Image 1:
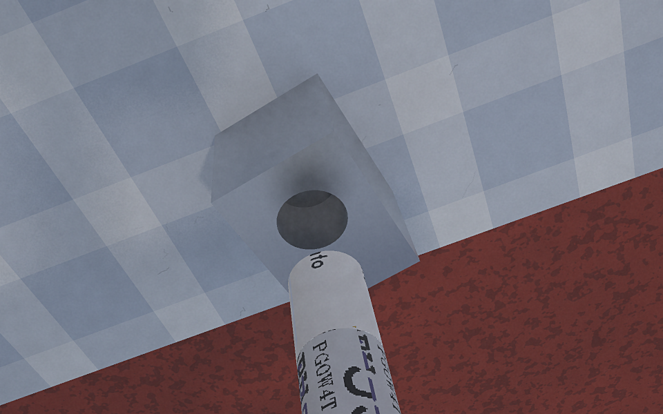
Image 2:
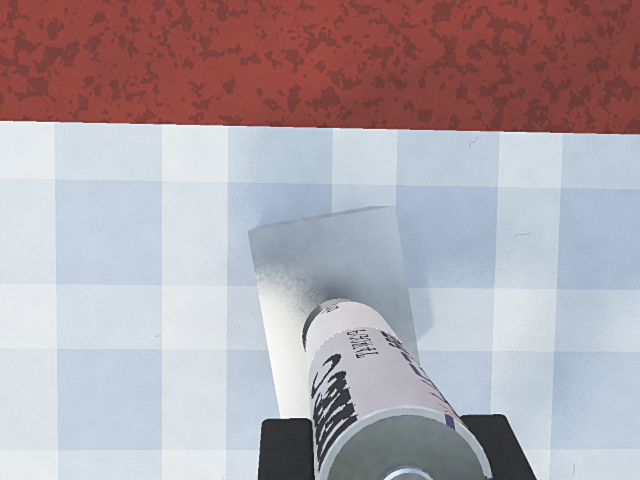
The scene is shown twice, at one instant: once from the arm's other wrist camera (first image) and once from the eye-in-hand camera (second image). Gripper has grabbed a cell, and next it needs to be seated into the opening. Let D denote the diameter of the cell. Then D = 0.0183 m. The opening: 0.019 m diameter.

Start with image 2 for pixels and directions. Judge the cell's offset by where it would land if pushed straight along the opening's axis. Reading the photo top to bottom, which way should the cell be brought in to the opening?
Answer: Toward the bottom
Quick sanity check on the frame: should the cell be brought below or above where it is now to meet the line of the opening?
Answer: Below
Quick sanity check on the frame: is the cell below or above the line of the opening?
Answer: Above
